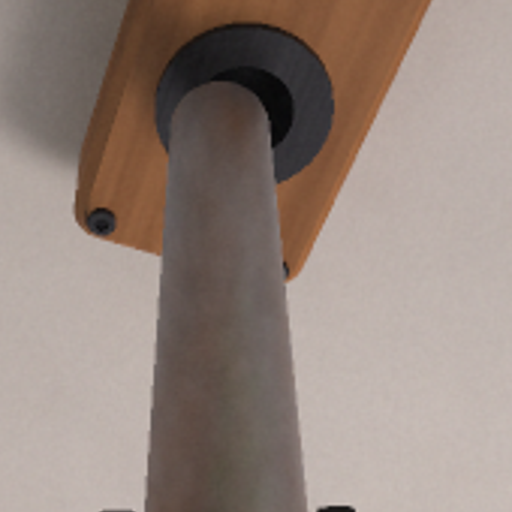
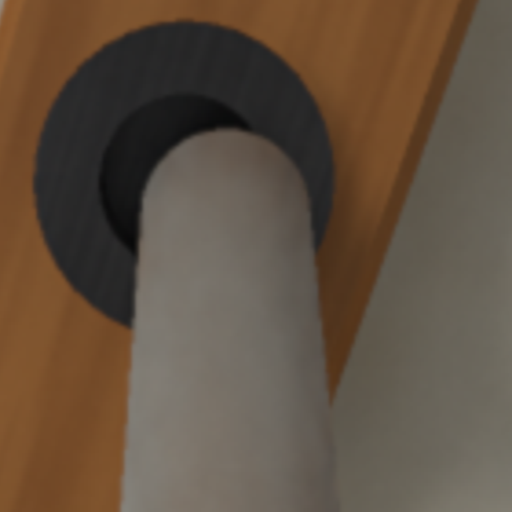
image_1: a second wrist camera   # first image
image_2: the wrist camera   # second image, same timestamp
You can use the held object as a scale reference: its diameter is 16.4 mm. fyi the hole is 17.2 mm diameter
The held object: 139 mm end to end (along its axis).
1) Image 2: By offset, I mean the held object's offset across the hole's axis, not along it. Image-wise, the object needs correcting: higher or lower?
Higher
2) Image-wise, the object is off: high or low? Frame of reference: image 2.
Low
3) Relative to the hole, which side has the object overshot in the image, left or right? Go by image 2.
Right
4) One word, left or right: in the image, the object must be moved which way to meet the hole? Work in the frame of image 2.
left
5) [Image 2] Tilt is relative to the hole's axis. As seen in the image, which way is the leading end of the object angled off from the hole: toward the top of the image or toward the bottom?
top
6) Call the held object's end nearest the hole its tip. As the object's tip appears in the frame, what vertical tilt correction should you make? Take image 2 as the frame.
Tip tilted down
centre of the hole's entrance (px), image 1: (243, 113)
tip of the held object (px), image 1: (219, 131)
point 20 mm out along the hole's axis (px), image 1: (245, 180)
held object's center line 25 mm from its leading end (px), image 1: (220, 186)
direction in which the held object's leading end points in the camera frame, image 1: [0.03, -0.59, 0.81]
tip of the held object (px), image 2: (225, 215)
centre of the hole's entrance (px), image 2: (183, 183)
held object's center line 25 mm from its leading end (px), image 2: (226, 305)
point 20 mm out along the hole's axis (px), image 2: (182, 200)
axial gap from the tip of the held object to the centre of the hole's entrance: 9.5 mm
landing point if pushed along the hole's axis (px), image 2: (224, 207)
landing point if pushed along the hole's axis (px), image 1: (219, 101)
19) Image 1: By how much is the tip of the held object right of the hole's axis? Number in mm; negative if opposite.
-4.1
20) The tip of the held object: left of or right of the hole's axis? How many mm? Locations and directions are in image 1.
4.1 mm left
